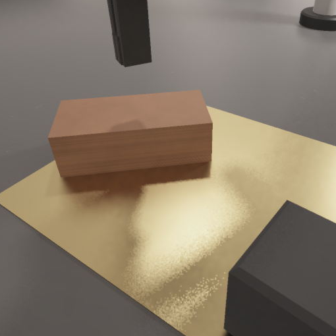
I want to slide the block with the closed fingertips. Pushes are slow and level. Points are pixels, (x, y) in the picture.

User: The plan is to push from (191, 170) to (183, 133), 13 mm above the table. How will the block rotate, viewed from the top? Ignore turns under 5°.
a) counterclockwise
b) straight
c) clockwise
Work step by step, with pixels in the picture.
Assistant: In the picture, it goes mostly up.
The center of mass is at (135, 130). Projected to the push's height, it's at (136, 136).
The push's line passes right of the center of mass.
Pushing up, right of the center of mass, turns it counterclockwise.
Answer: a
